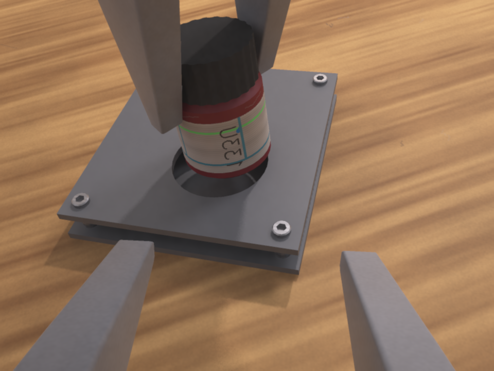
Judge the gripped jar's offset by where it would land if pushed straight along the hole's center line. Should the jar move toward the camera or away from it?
toward
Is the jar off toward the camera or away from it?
away
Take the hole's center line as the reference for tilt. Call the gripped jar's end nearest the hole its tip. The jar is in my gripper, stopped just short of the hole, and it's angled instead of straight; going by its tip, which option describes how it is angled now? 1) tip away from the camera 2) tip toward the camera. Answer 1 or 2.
2
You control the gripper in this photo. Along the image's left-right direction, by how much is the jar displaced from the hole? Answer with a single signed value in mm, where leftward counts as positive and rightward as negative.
-3.1 mm
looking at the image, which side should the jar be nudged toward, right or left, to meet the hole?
left
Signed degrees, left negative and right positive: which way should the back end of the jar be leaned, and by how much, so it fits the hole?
+1.8°
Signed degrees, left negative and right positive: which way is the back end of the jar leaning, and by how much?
-1.8°
